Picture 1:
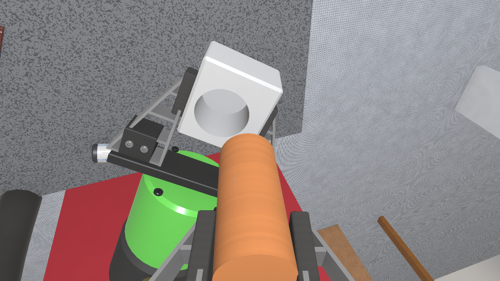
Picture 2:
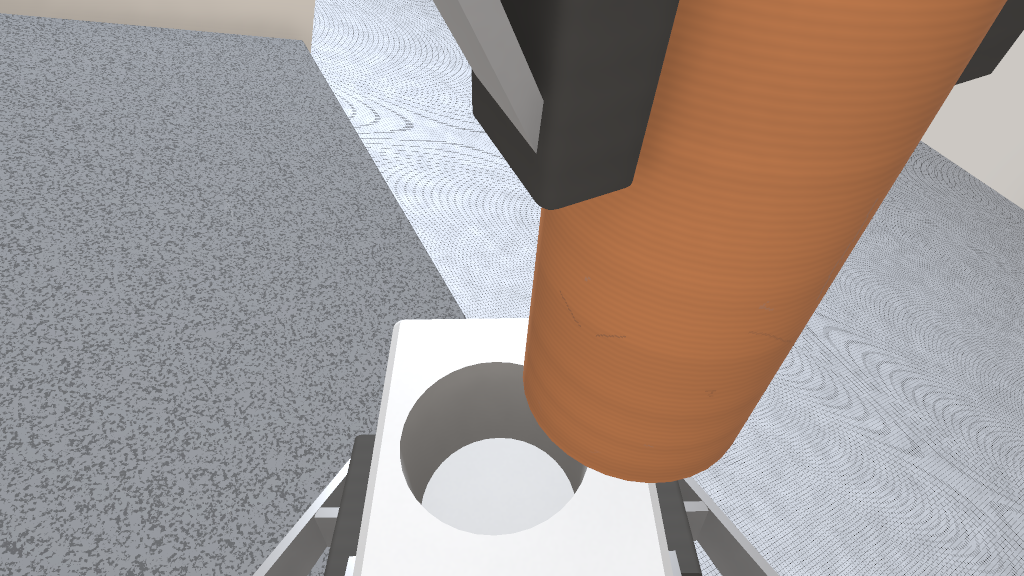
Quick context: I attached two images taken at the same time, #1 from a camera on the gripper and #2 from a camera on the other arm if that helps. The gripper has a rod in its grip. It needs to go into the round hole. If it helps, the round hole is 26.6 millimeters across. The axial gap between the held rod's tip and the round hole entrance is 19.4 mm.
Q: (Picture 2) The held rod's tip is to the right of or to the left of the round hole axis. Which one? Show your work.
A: Tip at (630, 380), round hole at (495, 438)
Gap along the axis ≈ 19.4 mm
Pushed straight in, it lands at (610, 462)
Its miss has a component of 117.0 px right
Scale that way ≈ 7.26 px/mm
Offset = 117.0 / 7.26 = 16.1 mm
=> right
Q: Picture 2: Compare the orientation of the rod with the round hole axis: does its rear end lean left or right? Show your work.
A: Tip at (630, 380)
30 mm back along its center line: (709, 143)
If it were straight, that would be at (688, 149)
The difference has a component of 22.8 px right
At about 13.69 px/mm, that's 22.8 / 13.69 = 1.7 mm
Its rear end leans asin(1.7 / 30) = 3° that way, so its tip points left
=> right
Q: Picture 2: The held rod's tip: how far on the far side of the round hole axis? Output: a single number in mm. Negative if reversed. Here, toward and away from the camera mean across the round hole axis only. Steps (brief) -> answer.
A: Picture 2: tip at (630, 380), round hole at (495, 438)
Picture 1: tip at (247, 155), round hole at (221, 114)
Let g be the gap along the axis, d the offset away from picture 2's camera, and s the offset to the right in picture 2
s ≈ 16.1 mm
In picture 2 it looks 5.3 mm out along the axis: 0.48 g + 0.86 d - 0.17 s = 5.3
In picture 1 it looks 15.8 mm out along the axis: 0.51 g - 0.81 d + 0.29 s = 15.8
Solving: g = 19.4 mm, d = -1.5 mm
=> -1.5
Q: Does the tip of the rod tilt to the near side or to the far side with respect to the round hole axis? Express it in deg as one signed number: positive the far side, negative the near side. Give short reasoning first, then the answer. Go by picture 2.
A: If it were straight, the rod would be seen about 36° from end-on
It's seen about 39° from end-on
Its rear end leans 39 - 36 = 3° to the far side, so its tip points to the near side
=> -3
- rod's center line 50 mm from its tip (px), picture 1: (254, 257)
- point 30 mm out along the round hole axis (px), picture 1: (214, 152)
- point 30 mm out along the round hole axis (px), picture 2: (487, 293)
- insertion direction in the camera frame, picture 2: [0.01, 0.69, 0.73]
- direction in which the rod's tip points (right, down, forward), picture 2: [-0.05, 0.71, 0.70]
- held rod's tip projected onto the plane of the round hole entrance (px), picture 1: (248, 132)
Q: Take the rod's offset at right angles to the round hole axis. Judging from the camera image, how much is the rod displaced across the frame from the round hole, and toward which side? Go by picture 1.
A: 13.9 mm toward the right
